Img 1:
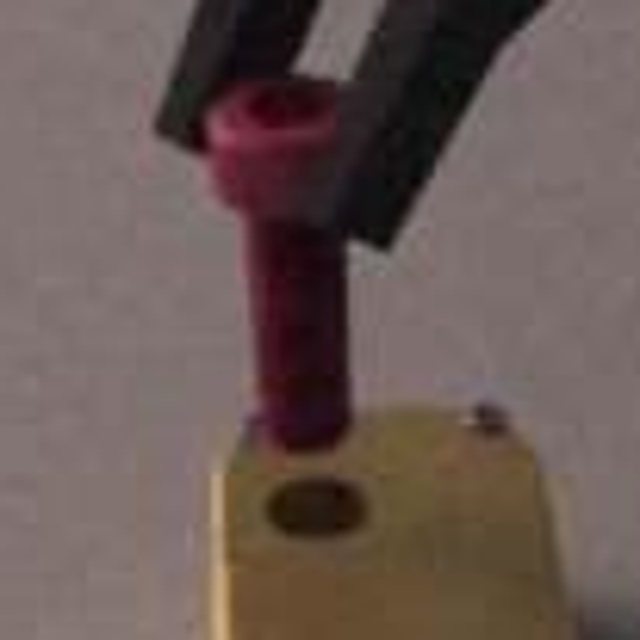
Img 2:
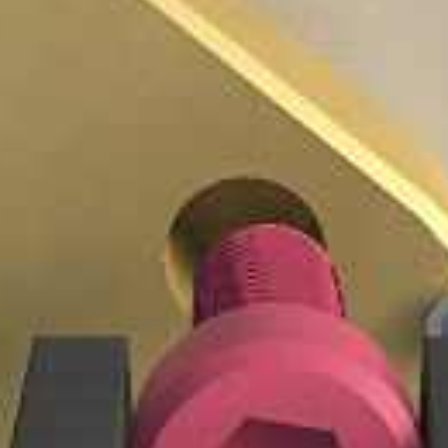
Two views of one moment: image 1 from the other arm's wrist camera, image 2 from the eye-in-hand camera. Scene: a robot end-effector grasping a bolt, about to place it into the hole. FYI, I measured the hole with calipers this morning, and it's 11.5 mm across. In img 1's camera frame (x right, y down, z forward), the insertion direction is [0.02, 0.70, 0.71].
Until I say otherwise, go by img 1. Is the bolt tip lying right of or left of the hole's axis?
left

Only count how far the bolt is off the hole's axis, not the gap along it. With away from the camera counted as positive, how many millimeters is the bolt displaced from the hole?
1 mm

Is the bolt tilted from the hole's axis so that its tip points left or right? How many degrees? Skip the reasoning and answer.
1° right
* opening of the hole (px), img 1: (317, 508)
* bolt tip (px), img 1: (306, 431)
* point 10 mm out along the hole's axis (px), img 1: (315, 427)
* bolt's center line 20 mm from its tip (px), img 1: (296, 256)
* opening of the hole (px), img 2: (245, 257)
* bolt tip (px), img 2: (267, 295)
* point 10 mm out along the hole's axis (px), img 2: (244, 301)
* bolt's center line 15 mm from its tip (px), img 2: (270, 369)
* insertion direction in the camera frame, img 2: [0.00, -0.01, 1.00]
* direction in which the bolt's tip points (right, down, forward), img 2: [-0.02, 0.00, 1.00]
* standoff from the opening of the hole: 0.9 cm
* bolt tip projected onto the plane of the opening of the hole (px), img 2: (267, 257)
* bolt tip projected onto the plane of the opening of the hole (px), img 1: (308, 501)
